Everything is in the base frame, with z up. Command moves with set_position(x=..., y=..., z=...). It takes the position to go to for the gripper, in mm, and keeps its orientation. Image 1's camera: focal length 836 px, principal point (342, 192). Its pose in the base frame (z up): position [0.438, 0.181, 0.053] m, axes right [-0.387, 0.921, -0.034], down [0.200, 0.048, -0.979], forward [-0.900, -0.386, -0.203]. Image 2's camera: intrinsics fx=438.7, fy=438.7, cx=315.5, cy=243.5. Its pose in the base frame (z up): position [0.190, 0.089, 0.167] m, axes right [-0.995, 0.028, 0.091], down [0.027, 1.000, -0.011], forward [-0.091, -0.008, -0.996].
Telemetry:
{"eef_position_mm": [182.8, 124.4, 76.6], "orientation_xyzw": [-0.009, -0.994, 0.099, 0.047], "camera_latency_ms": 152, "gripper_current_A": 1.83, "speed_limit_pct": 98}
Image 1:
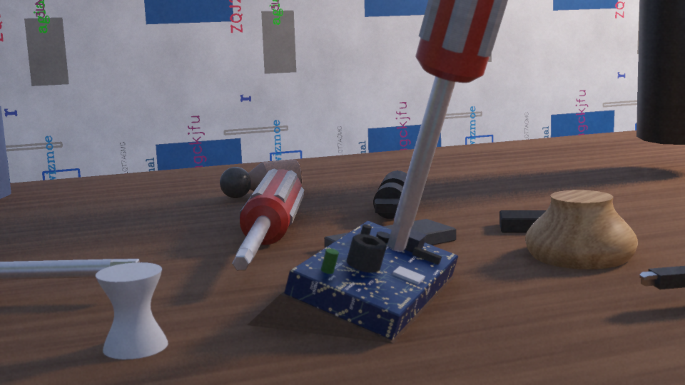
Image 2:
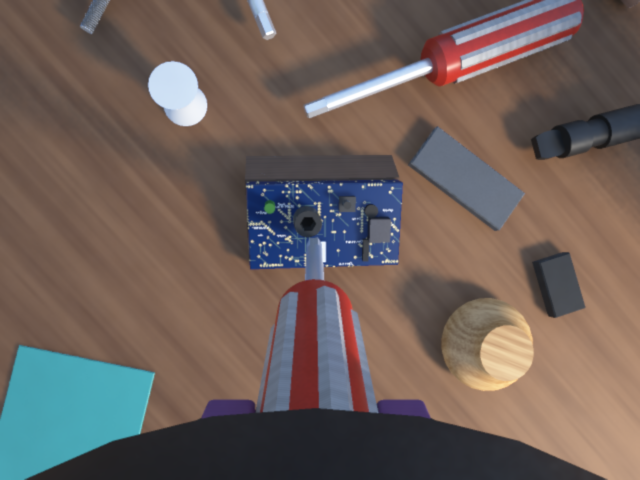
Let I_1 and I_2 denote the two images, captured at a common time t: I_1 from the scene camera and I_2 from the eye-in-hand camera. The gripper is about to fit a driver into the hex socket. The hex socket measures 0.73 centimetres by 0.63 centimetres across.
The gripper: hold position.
set_position(x=182.8, y=124.4, z=76.6)

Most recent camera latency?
152 ms
